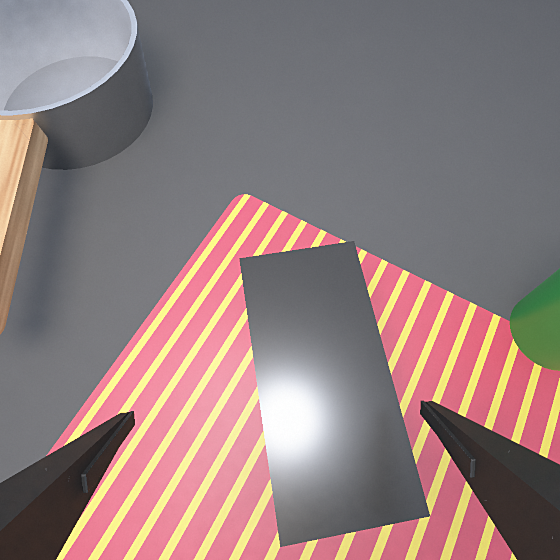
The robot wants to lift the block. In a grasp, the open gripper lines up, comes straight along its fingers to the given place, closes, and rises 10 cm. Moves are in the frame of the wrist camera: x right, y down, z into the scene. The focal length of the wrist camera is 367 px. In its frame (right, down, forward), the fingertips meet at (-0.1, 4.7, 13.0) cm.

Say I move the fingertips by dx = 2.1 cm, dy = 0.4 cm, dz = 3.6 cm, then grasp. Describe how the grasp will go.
It's held firmly, and lifts cleanly.

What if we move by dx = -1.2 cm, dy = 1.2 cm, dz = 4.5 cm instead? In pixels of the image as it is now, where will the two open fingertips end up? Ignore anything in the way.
(148, 407) and (359, 399)

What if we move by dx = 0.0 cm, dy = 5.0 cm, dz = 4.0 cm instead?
(170, 493) and (387, 485)
